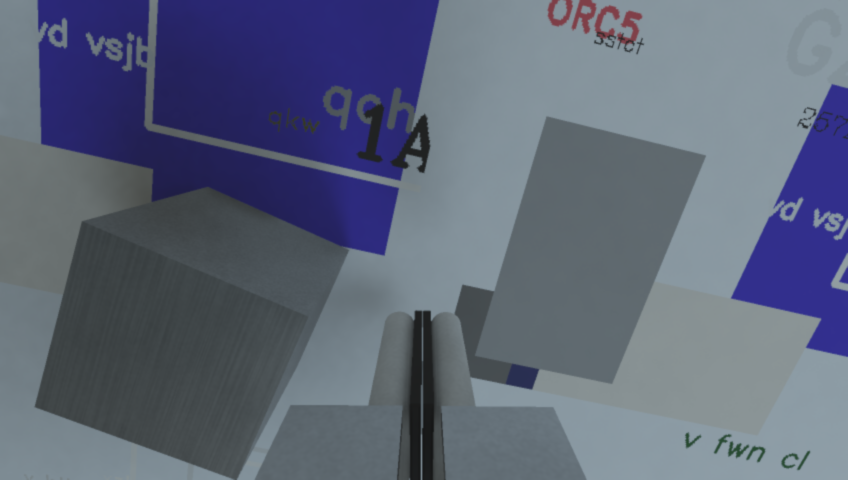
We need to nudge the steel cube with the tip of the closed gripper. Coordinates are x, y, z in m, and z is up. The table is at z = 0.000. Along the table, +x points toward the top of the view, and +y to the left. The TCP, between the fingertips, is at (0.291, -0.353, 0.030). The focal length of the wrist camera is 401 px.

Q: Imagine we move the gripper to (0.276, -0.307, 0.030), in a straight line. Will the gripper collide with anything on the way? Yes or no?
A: Yes

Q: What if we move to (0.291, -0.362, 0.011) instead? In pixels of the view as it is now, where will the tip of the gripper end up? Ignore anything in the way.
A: (449, 310)
